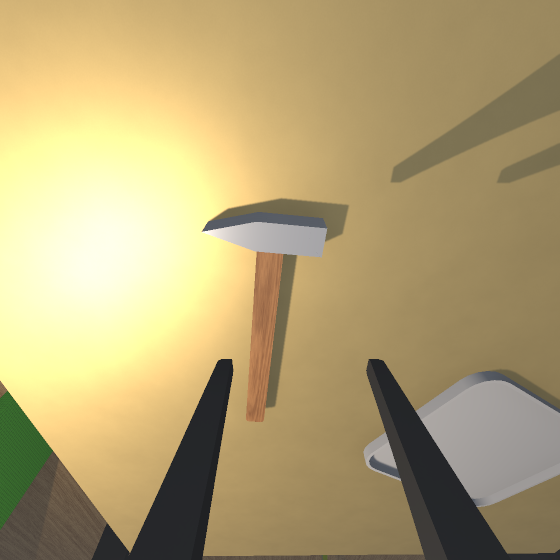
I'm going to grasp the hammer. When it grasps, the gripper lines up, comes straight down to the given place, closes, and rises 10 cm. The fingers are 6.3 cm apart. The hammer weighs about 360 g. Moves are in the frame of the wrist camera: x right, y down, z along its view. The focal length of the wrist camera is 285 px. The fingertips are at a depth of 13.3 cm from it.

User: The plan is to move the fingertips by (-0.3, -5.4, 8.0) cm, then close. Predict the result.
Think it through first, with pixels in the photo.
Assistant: Open fingertips: (246, 260) and (330, 260)
Their height above the table: 3.0 cm
Way in: clear.
Between the pads: nothing. They close 0.6 cm short of it.
Answer: The fingers miss it, and close on air.

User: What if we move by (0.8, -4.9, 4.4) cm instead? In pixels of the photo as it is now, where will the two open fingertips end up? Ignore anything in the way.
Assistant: (257, 264) and (358, 264)

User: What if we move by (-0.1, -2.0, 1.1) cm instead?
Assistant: (233, 319) and (357, 319)

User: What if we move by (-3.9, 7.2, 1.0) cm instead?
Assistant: (159, 502) and (284, 502)

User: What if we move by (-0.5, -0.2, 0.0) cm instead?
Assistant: (221, 359) and (356, 359)
